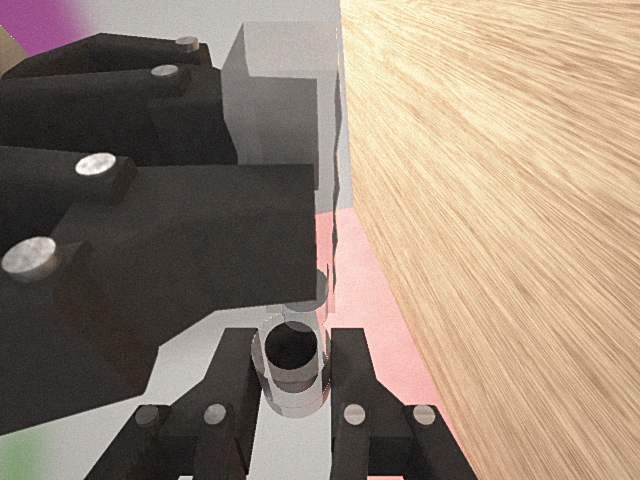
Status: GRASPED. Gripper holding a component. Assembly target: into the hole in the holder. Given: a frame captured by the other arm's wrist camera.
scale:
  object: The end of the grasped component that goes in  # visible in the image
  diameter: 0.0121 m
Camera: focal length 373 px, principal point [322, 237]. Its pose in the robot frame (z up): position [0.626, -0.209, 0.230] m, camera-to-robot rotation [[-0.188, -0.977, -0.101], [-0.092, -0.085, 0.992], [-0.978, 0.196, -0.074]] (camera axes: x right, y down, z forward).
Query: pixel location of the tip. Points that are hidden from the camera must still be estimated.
[305, 311]

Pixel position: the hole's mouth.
[291, 344]

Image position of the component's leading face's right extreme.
[327, 309]

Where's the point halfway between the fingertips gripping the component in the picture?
[316, 179]

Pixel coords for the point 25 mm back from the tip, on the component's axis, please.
[300, 248]

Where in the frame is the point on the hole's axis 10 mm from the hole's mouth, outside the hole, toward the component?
[287, 323]

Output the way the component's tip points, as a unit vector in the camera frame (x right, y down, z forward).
[0.01, 0.69, 0.73]

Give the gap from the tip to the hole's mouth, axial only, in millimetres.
4.8

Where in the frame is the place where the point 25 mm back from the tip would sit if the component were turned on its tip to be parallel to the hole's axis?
[299, 247]

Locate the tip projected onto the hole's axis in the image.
[289, 334]

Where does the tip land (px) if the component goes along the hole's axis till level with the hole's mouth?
[306, 321]

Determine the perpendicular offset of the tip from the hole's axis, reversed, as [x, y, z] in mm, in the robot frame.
[-3.5, -4.5, 4.9]

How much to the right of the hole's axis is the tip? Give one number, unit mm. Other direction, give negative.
4.6

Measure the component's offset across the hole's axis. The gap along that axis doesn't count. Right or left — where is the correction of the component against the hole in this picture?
Left

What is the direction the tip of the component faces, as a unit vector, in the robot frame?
[-0.74, 0.66, 0.07]

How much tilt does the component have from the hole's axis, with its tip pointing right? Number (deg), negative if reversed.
0

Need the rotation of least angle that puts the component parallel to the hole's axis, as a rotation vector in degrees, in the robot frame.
[0, 0, 1]

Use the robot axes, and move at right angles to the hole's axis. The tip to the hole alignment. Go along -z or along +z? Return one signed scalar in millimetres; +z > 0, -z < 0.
4.9

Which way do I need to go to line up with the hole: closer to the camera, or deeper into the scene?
Closer to the camera.

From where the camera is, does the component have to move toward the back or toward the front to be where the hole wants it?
front

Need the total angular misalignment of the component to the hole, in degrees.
1
